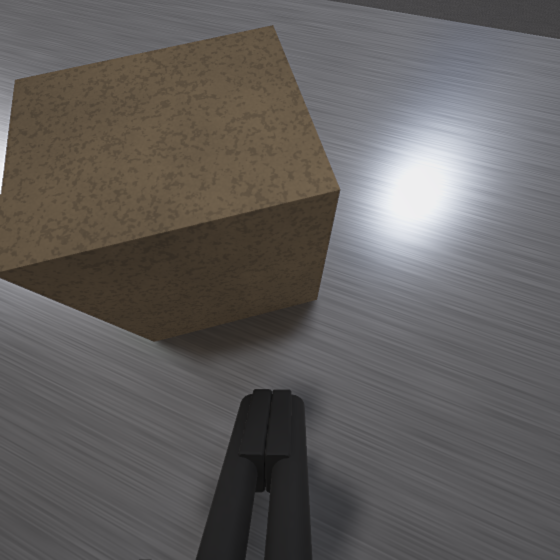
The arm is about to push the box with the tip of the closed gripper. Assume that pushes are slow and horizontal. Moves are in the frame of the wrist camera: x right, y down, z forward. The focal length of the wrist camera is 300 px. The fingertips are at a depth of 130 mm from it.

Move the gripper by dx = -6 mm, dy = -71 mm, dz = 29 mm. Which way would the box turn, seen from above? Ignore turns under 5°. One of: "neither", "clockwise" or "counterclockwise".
counterclockwise
